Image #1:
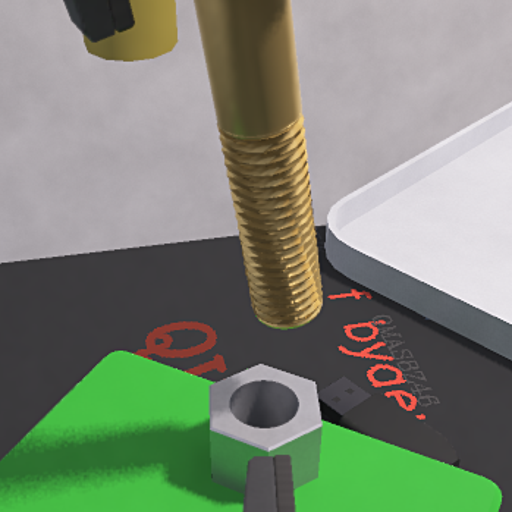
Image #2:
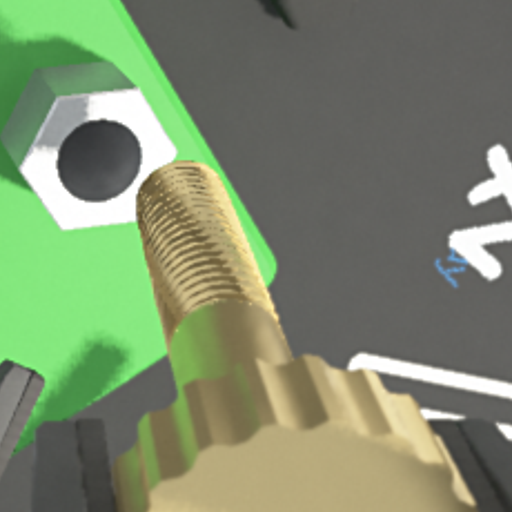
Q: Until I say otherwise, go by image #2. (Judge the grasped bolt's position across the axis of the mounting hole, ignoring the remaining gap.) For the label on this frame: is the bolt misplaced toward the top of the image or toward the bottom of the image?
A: Top
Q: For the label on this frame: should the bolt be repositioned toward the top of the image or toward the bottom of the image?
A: Bottom
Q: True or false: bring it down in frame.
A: True
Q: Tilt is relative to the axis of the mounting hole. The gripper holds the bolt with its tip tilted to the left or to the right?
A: The tip is tilted to the right.
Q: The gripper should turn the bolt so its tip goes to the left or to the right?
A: So the tip goes to the left.
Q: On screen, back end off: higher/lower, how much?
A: Lower, 2°
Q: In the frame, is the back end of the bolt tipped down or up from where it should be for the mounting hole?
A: down
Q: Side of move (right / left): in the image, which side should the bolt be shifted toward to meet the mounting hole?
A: Left
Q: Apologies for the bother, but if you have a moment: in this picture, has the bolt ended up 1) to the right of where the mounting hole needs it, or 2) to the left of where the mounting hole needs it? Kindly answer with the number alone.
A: 1
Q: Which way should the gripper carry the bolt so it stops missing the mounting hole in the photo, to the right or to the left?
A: It should carry it to the left.
